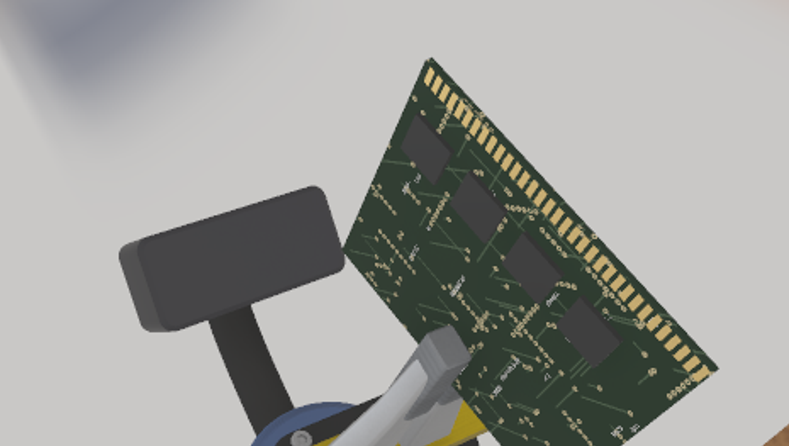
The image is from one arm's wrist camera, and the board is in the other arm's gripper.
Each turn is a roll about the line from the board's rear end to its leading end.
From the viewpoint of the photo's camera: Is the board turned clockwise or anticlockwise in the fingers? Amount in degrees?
Anticlockwise, 10°

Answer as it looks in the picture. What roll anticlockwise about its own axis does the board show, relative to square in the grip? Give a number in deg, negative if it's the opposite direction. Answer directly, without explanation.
10

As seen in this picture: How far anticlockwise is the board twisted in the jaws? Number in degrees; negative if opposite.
10

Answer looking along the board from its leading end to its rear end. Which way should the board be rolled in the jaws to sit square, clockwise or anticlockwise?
Clockwise
